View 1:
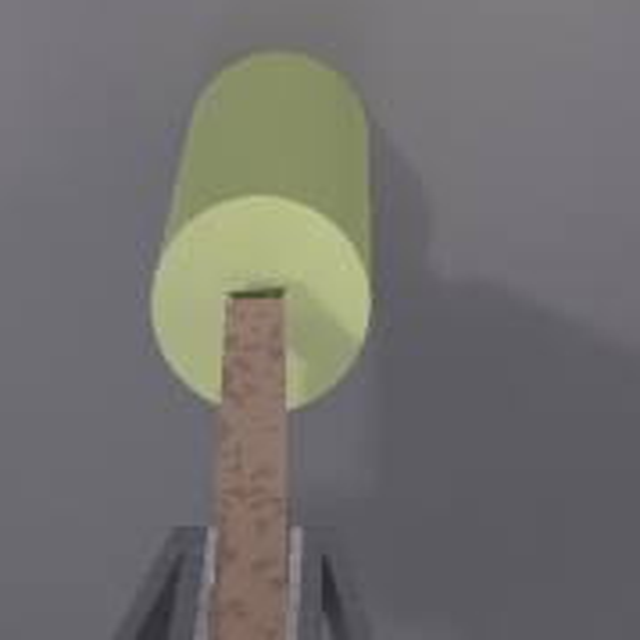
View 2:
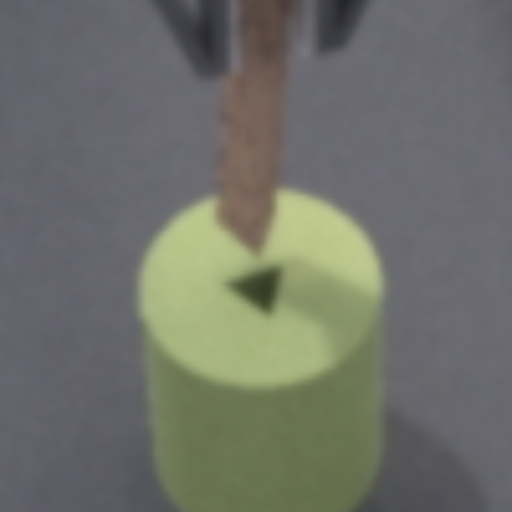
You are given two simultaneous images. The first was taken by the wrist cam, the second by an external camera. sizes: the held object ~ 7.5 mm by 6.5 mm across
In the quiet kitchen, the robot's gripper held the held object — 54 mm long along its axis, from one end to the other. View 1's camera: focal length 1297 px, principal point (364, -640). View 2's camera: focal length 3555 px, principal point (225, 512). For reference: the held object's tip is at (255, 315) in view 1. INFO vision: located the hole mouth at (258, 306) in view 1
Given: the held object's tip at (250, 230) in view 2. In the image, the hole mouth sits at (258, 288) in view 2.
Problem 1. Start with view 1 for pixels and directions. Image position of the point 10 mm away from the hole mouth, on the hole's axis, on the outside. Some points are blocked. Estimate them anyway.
(252, 364)
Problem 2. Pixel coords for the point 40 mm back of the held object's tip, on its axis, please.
(247, 621)
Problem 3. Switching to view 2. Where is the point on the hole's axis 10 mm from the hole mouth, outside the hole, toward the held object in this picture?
(256, 239)
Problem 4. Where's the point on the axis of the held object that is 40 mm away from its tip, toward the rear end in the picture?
(264, 9)
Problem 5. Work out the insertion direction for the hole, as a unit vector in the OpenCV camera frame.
[0.03, 0.53, 0.85]
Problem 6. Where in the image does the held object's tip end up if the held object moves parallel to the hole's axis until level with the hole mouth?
(252, 263)
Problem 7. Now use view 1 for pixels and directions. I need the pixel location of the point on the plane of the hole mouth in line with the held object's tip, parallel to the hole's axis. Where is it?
(259, 278)
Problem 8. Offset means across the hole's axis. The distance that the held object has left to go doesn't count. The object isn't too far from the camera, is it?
No, it isn't.
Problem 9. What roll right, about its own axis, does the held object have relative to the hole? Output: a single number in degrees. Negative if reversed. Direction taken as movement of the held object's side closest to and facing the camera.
5
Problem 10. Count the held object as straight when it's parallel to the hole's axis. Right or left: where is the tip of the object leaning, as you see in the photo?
left
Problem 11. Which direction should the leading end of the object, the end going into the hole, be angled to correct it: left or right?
right
